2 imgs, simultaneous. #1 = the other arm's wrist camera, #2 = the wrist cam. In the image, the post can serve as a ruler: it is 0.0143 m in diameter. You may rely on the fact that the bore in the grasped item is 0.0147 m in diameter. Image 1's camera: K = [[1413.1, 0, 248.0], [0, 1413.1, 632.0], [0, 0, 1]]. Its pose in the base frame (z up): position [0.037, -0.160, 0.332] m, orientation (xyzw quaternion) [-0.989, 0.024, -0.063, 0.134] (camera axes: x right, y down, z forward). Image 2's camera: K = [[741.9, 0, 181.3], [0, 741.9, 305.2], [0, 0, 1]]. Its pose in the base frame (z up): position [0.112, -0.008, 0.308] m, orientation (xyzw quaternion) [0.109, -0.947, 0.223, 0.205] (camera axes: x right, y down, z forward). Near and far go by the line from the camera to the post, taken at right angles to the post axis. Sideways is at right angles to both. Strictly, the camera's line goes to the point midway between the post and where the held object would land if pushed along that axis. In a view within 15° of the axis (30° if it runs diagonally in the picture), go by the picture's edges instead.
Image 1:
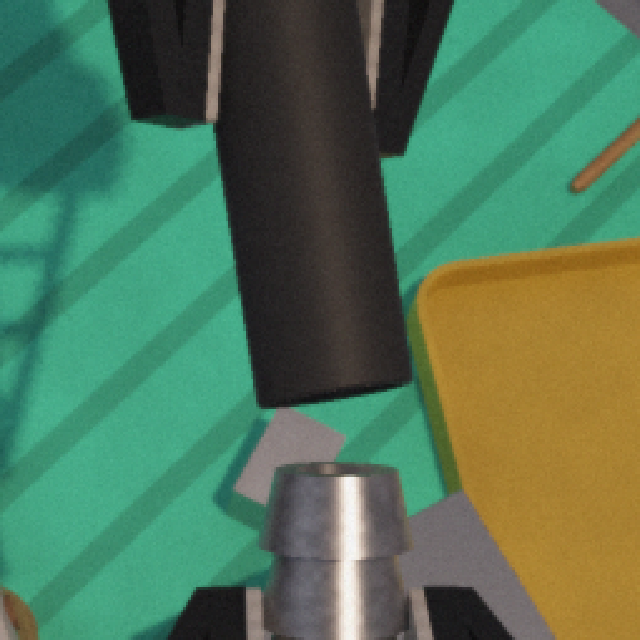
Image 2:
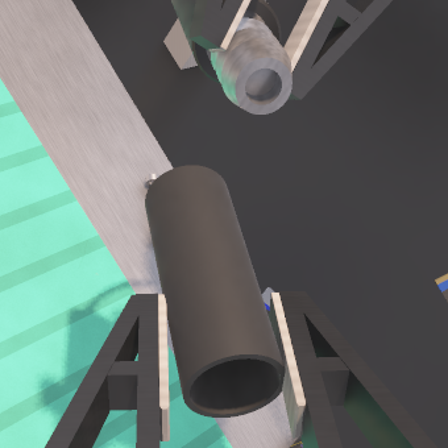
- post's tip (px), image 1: (336,469)
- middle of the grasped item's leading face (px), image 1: (335,395)
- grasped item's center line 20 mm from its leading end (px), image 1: (306,207)
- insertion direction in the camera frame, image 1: [0.00, 0.97, 0.24]
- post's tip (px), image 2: (263,86)
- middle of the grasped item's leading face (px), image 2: (186,198)
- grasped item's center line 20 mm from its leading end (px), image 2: (204,268)
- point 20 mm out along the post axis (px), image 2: (287,127)
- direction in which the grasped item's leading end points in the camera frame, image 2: [-0.16, -0.74, 0.66]
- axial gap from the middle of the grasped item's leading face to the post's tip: 5 mm
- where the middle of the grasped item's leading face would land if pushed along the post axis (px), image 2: (183,187)
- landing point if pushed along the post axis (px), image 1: (334,439)
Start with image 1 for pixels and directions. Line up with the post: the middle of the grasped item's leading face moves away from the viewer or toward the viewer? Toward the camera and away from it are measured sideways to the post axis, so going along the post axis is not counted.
toward
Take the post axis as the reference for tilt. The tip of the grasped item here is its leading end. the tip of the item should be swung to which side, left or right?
left
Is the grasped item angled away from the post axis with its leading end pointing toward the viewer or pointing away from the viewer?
toward
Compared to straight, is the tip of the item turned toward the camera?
Yes
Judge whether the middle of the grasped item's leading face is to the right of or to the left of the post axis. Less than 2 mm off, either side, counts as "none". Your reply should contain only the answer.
none
